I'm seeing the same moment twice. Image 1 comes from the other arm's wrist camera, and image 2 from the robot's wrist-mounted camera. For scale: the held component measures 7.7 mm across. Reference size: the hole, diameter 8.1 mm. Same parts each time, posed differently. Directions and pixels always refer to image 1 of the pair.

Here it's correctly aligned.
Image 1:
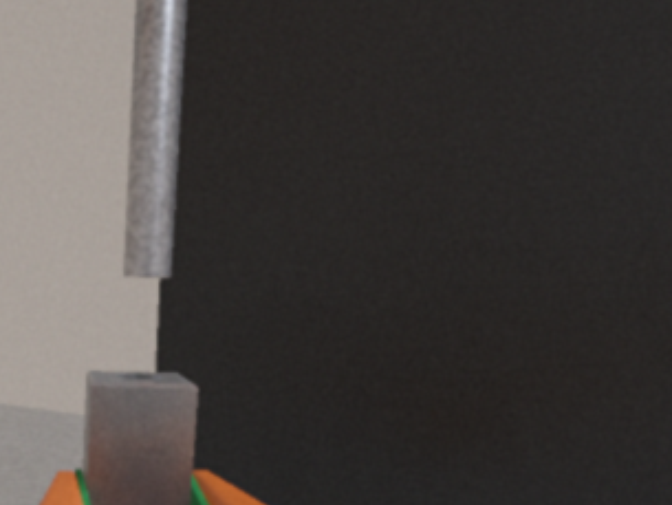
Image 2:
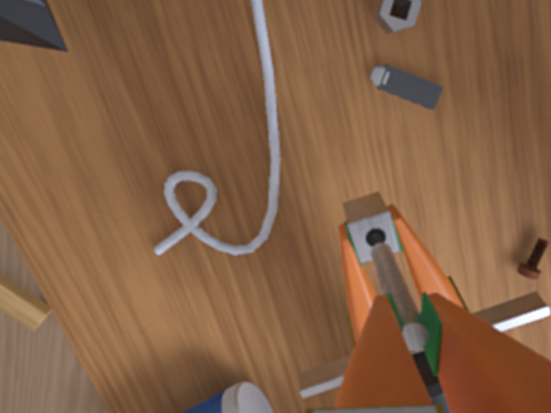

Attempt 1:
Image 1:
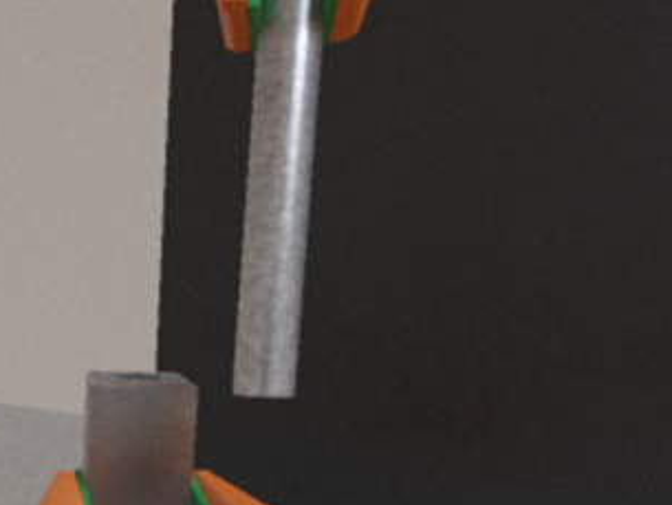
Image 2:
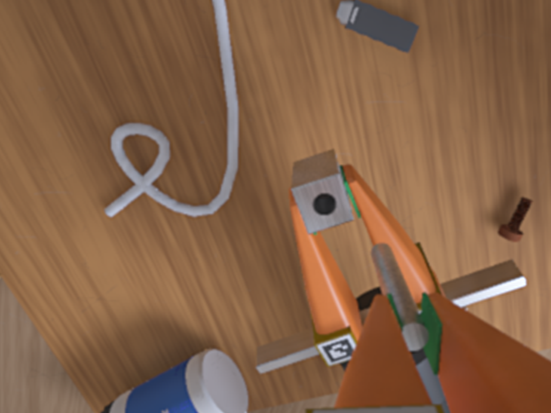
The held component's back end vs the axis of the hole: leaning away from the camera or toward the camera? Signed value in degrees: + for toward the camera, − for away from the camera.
-6
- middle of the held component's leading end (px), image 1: (262, 395)
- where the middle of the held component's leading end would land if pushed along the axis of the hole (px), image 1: (262, 399)
